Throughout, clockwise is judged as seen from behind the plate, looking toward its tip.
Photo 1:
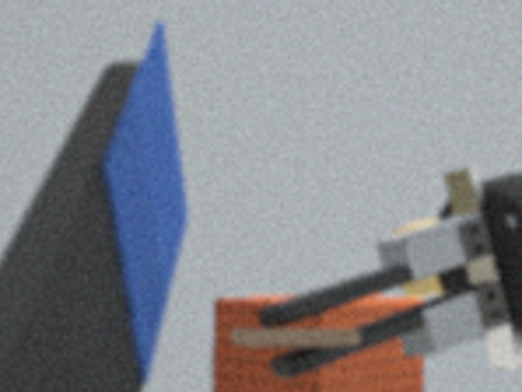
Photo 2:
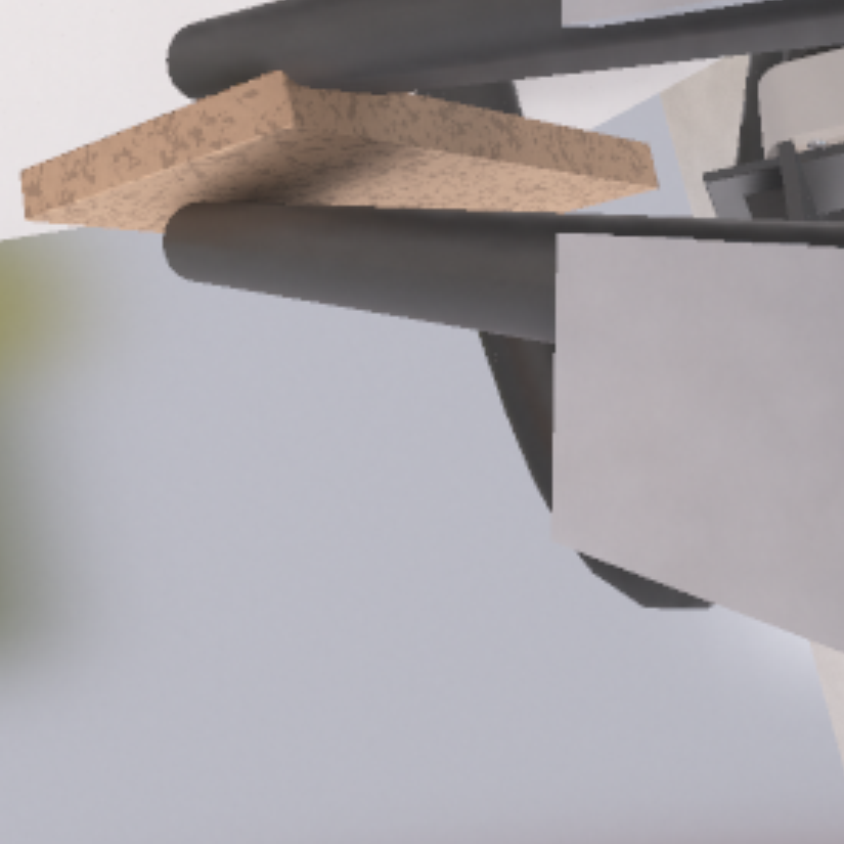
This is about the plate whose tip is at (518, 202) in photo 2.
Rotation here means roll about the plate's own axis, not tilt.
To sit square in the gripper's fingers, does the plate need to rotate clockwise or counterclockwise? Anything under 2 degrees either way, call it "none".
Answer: clockwise

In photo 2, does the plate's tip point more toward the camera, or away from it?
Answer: away
